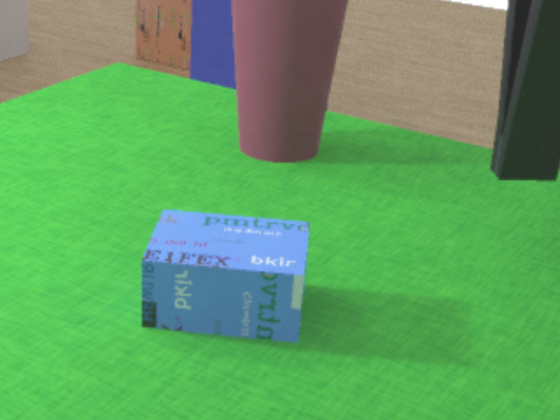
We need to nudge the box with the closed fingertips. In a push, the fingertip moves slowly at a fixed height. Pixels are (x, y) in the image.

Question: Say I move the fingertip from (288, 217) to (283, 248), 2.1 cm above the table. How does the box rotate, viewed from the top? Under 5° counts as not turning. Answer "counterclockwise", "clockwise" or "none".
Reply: clockwise
